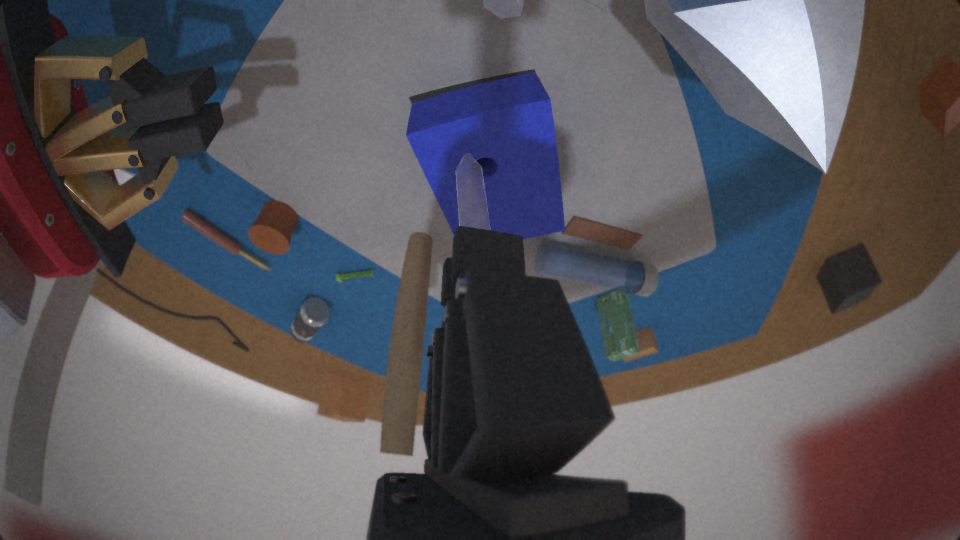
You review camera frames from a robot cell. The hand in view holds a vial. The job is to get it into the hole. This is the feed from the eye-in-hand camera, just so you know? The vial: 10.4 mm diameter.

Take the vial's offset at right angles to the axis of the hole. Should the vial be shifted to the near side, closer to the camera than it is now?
No

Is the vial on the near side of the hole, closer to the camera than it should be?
Yes

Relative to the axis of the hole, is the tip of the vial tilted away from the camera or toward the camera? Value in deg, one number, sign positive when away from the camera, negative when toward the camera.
-6

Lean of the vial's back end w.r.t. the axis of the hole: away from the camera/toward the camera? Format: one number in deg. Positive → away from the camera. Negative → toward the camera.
6

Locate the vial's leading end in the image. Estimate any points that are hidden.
x=467, y=155

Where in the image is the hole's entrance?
x=485, y=169

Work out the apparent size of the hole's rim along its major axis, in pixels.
25 px

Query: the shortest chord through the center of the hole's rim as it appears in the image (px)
20 px

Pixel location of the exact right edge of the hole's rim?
x=497, y=168

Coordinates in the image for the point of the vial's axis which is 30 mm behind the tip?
x=473, y=212

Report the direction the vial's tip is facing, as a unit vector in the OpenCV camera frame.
[-0.09, -0.87, 0.49]

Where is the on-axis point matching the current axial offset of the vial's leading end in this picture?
x=485, y=172

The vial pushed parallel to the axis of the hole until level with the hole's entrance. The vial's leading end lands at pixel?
x=467, y=152
